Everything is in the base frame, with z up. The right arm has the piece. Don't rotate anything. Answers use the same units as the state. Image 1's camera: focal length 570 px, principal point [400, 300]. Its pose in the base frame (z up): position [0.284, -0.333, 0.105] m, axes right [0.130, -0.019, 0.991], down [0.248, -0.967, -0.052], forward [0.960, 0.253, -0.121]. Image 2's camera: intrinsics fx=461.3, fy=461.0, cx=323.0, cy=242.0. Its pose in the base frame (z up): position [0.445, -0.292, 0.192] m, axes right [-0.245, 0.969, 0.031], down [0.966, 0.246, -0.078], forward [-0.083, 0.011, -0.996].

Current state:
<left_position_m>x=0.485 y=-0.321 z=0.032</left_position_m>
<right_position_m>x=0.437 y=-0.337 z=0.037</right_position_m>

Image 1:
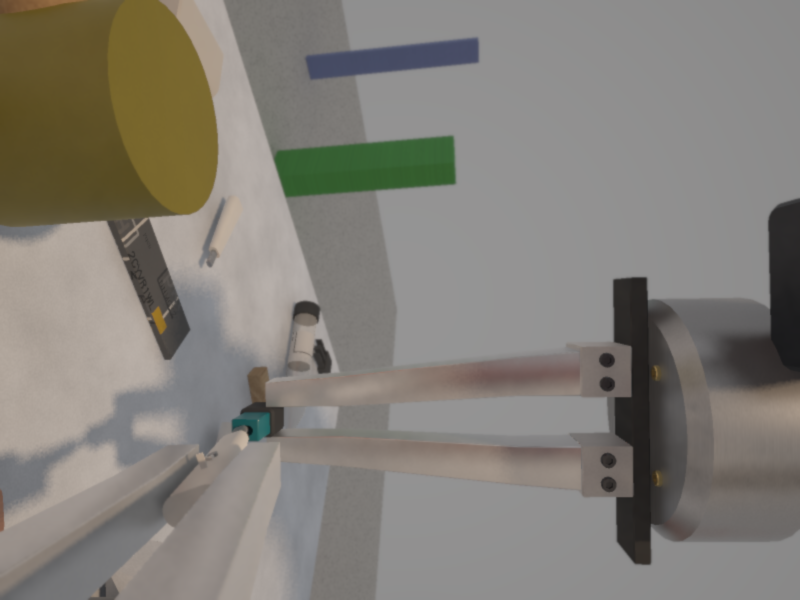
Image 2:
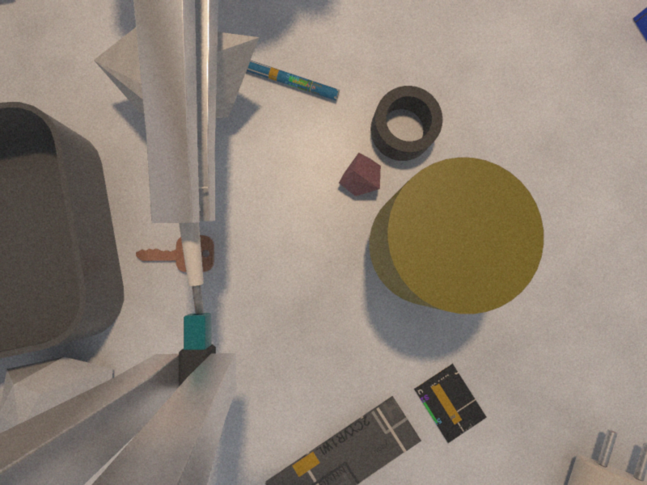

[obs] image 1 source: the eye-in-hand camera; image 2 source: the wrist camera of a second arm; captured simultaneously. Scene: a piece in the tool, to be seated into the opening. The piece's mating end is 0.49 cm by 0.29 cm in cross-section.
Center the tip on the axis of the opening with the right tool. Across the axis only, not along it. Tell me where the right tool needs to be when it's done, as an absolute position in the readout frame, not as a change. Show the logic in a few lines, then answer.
Now at x=0.437 y=-0.337 z=0.037
Move by x=0.000 y=0.000 z=0.001
x: 0.437 + 0.000 = 0.437
y: -0.337 + 0.000 = -0.337
z: 0.037 + 0.001 = 0.038
Final answer: x=0.437 y=-0.337 z=0.038
